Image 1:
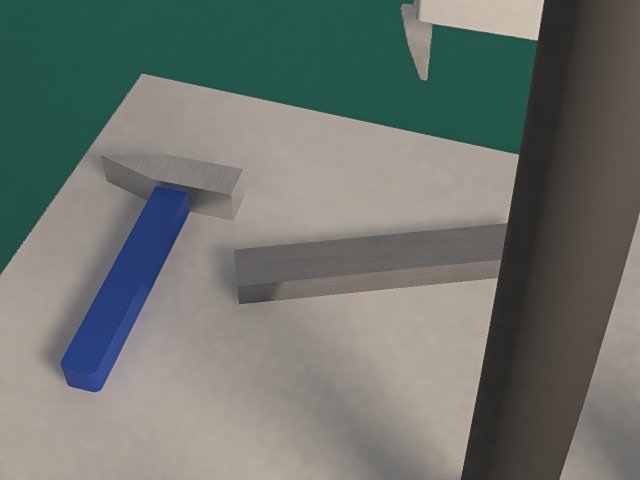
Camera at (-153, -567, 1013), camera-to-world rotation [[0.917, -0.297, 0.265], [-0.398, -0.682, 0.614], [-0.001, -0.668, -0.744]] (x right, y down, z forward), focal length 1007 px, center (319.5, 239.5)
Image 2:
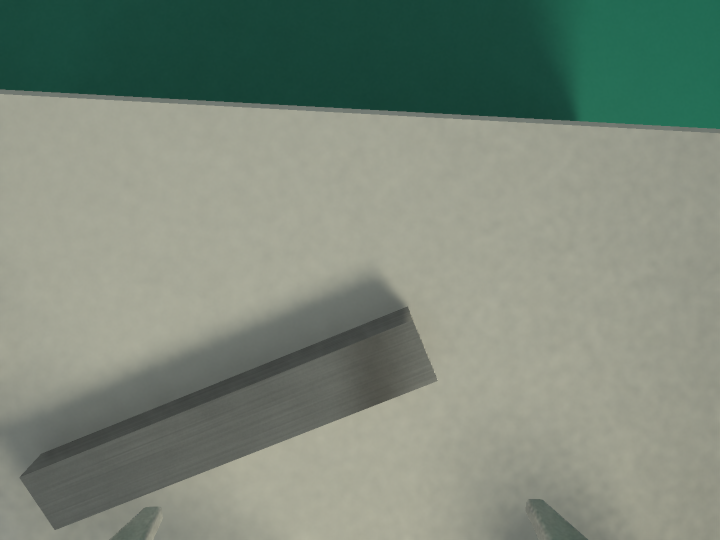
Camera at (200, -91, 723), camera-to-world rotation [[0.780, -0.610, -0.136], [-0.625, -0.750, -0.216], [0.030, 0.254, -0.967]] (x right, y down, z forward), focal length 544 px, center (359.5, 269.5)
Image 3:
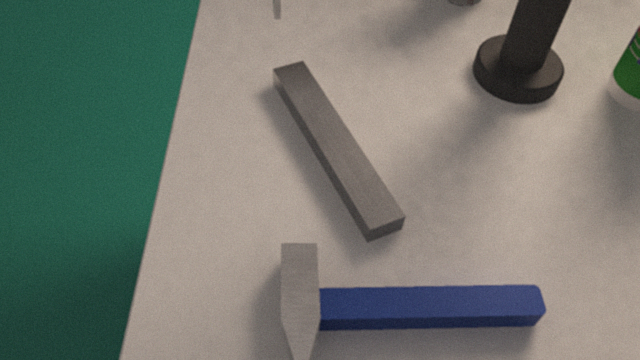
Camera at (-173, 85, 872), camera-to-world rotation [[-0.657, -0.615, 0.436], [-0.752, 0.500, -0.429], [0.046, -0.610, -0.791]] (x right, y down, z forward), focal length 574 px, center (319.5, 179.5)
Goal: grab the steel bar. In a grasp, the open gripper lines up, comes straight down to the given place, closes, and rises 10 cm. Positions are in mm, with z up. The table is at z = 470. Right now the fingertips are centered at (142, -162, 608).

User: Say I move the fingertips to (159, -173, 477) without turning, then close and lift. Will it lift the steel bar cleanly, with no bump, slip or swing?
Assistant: No.

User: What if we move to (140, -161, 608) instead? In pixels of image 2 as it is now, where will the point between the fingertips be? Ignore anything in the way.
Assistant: (336, 511)

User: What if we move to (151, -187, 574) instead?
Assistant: (417, 473)

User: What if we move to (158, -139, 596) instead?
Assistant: (335, 386)

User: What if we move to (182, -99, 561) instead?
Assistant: (314, 189)

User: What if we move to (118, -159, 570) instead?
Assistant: (278, 465)

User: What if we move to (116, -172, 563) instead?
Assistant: (302, 483)

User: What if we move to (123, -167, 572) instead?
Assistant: (306, 476)
